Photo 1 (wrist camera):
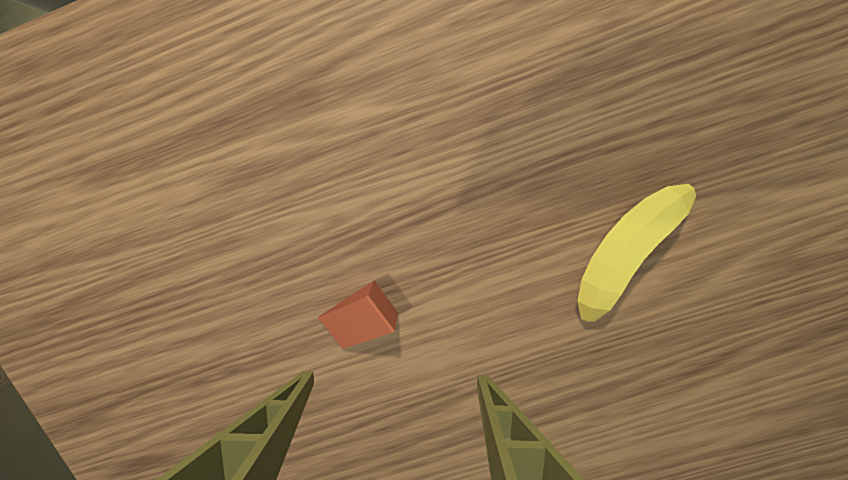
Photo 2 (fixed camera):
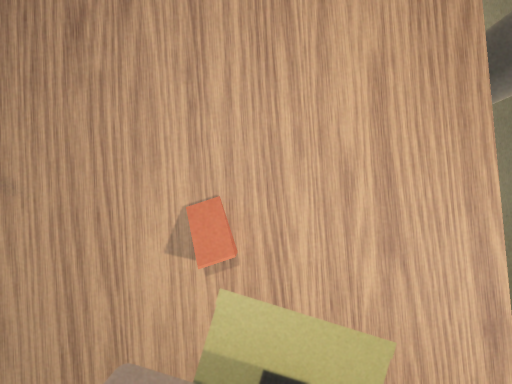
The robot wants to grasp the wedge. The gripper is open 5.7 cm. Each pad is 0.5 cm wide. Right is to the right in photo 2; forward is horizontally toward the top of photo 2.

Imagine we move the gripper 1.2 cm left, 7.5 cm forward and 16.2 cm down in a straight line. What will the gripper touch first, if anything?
The wedge
